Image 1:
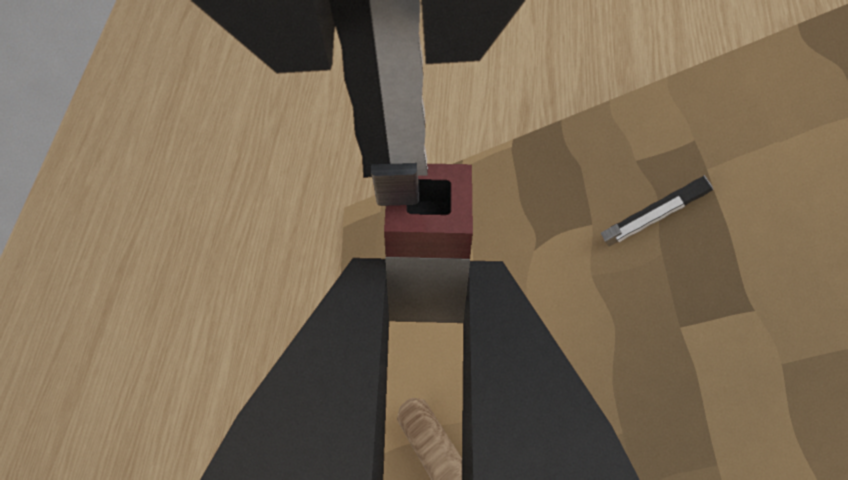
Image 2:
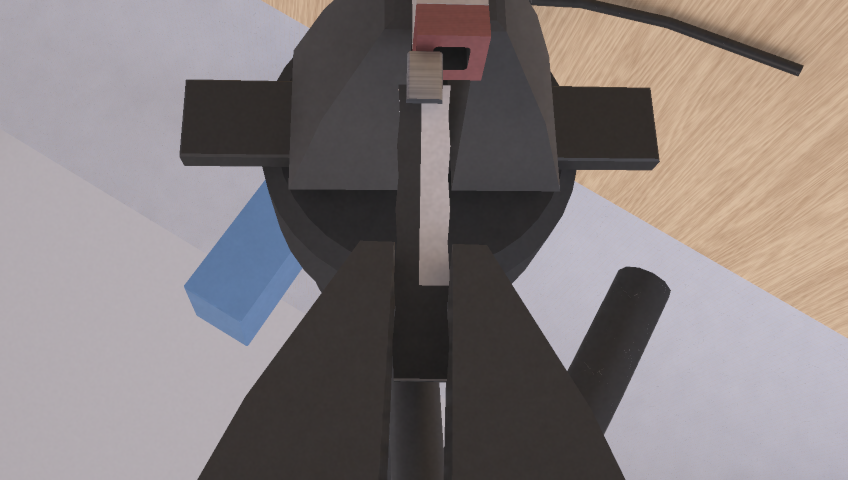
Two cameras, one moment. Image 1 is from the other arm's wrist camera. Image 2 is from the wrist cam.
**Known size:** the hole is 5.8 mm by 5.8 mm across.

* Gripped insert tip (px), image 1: (397, 187)
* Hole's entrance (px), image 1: (429, 196)
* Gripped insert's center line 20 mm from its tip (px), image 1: (386, 95)
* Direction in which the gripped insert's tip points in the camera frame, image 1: [0.03, 0.42, 0.91]
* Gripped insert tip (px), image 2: (424, 59)
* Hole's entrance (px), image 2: (450, 58)
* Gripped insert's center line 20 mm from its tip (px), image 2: (423, 182)
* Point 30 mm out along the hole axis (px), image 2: (459, 233)
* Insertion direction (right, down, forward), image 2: [-0.03, -0.91, 0.40]
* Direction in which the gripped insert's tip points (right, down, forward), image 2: [0.01, -0.97, 0.26]
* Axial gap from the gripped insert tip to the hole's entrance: 1 mm
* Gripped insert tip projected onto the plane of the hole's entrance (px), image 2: (424, 55)
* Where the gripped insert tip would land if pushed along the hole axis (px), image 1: (397, 191)
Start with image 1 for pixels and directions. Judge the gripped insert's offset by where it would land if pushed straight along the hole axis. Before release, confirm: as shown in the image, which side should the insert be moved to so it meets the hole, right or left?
Right
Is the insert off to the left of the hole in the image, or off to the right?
It's off to the left.
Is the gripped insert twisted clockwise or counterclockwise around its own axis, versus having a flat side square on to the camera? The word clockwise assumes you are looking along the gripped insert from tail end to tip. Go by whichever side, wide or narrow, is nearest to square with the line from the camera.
Clockwise
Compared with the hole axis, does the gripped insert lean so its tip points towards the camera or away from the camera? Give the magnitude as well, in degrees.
9 degrees away
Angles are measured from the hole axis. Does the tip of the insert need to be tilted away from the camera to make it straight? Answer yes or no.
no
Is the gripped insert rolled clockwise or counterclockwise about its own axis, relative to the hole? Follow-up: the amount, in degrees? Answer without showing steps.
3 degrees counterclockwise
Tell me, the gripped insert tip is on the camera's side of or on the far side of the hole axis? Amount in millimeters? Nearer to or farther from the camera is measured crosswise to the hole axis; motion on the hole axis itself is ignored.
1 mm to the far side
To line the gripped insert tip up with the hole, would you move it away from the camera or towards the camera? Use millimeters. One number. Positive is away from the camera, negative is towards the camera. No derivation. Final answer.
-1
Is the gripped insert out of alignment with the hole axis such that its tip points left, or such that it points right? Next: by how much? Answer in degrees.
2 degrees right
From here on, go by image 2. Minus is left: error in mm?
-4 mm
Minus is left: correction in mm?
4 mm
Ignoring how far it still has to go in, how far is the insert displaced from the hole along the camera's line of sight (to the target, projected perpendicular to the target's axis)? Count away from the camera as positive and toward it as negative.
-1 mm
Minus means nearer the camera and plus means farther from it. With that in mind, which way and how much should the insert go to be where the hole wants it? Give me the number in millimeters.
+1 mm
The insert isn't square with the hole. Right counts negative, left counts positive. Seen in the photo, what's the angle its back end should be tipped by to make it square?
-3°
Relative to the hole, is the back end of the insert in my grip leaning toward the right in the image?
No
